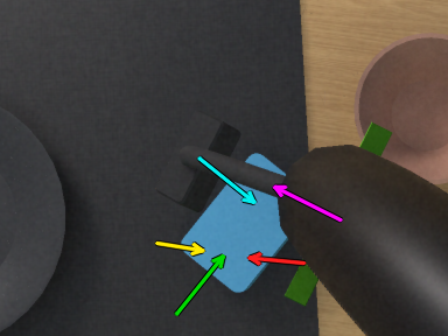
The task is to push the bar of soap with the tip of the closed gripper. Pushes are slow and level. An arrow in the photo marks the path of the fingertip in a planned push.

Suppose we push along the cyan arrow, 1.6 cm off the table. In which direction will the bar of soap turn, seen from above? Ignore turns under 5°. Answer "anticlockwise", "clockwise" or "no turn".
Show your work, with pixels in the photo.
The push goes from (199, 158) to (253, 202).
In the photo, it goes mostly right.
The center of mass is at (249, 223).
The push's line passes above the center of mass.
Pushing right, above the center of mass, turns it clockwise.
Answer: clockwise
